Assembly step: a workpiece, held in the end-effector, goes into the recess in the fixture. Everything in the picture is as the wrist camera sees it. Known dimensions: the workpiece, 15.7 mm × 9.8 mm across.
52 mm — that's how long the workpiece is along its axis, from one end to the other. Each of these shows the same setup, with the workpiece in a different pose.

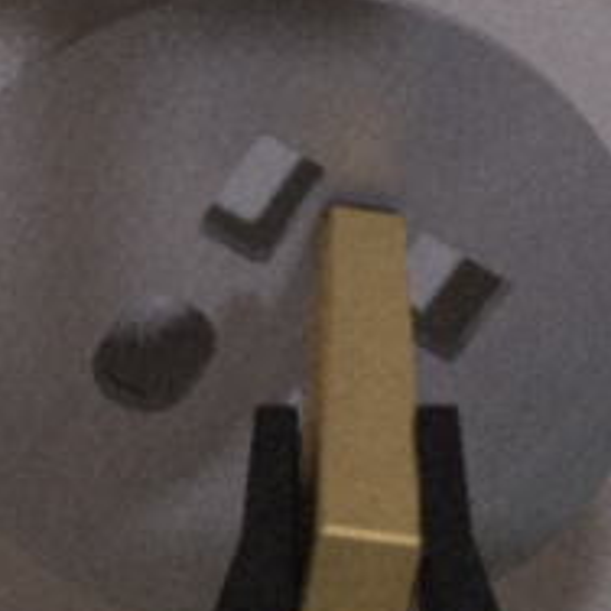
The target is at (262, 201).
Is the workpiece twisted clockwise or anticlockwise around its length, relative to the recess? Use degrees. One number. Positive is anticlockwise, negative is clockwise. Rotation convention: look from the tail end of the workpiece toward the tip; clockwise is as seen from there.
24
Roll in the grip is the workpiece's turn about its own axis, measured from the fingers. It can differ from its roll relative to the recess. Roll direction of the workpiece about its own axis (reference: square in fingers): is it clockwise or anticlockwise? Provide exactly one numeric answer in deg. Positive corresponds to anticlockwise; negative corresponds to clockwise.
-10
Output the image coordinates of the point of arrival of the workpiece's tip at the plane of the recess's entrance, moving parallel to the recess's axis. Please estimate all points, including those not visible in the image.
(356, 250)

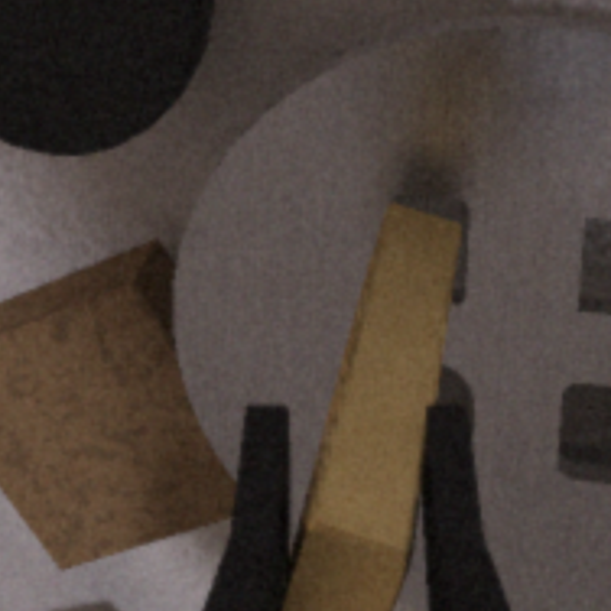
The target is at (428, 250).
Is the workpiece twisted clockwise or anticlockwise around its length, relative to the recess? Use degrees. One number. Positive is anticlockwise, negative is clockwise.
-14
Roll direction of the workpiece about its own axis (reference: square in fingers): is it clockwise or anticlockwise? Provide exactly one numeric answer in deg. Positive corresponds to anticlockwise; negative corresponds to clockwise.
-14
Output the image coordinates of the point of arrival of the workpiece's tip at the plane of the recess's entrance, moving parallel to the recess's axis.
(416, 231)

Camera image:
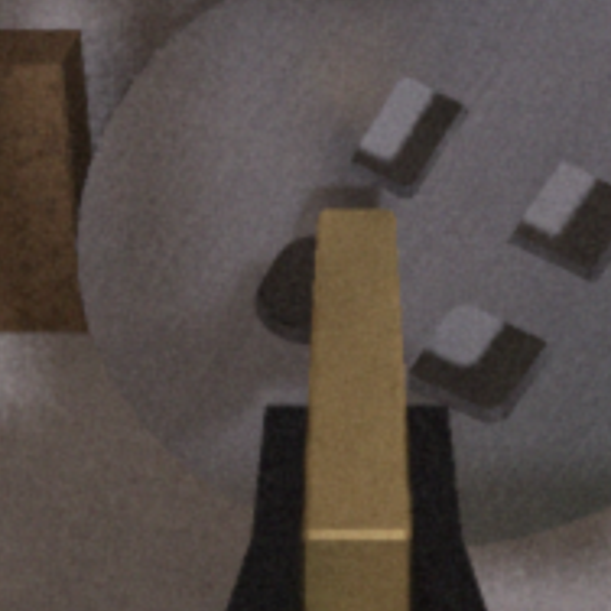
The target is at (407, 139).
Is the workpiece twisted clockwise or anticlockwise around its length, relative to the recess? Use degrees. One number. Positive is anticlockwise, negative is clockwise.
29
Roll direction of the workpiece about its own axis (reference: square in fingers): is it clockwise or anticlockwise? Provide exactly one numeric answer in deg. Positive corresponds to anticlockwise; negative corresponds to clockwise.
0
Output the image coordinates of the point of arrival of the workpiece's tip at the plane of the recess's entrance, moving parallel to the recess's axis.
(356, 210)

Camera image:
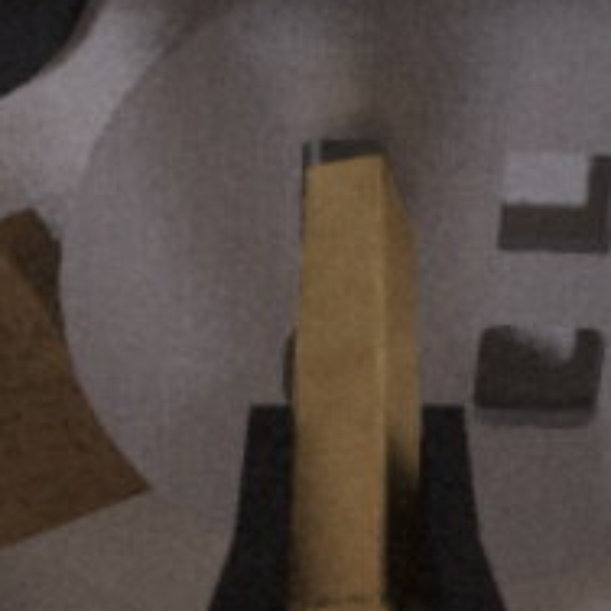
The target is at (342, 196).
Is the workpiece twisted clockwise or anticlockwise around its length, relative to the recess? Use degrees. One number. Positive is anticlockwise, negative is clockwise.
19
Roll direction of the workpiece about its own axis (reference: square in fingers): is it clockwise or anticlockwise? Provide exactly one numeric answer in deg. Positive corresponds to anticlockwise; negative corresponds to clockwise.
16
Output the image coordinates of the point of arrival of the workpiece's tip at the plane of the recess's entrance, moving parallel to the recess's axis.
(360, 189)
